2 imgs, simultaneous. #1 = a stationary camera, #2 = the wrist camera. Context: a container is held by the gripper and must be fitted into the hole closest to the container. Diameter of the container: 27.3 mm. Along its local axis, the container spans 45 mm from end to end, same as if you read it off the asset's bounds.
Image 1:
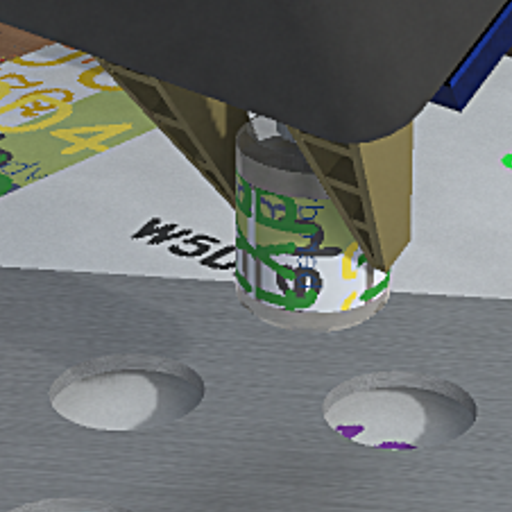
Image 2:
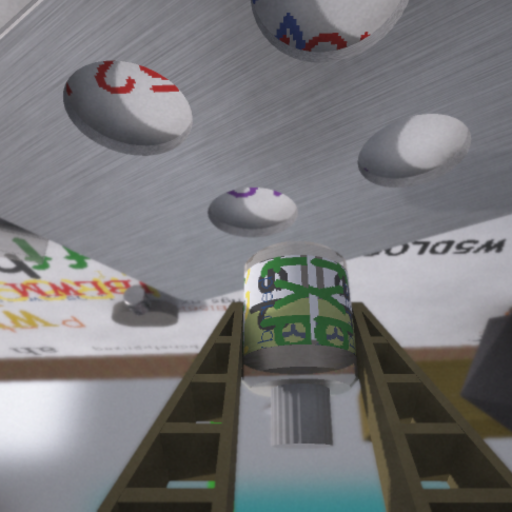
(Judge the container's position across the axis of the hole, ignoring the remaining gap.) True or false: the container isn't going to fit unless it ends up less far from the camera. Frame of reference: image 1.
False

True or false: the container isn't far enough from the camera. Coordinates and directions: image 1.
True

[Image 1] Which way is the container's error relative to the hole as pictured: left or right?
Left

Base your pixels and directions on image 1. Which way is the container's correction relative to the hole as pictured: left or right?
Right
